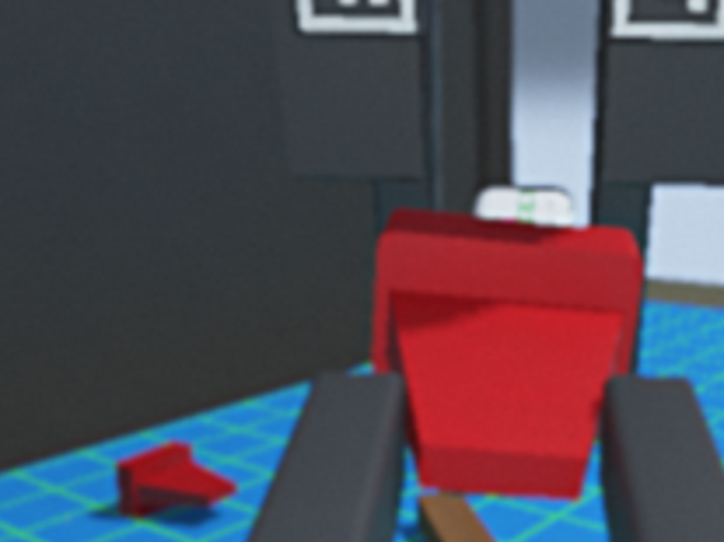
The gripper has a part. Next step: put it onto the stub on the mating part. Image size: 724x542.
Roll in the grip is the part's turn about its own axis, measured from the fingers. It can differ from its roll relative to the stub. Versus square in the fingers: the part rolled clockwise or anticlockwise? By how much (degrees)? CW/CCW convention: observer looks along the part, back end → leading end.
5° clockwise
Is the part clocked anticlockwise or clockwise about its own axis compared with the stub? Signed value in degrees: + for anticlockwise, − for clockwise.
-5
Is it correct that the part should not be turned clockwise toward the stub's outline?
Yes
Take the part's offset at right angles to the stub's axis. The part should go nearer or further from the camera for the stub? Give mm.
Further, 26.1 mm.
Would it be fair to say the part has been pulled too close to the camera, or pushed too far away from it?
pulled
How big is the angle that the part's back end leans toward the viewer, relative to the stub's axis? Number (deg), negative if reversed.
0
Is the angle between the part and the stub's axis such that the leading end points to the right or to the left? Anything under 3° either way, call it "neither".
neither
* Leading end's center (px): (504, 302)
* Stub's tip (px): (506, 461)
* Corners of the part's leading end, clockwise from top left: (389, 206), (635, 229), (610, 390), (380, 370)
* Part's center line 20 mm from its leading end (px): (503, 366)
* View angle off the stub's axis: 31°
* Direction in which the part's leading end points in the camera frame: [-0.01, -0.37, 0.93]
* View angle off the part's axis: 22°
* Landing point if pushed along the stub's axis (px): (505, 294)
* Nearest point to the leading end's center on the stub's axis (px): (505, 471)
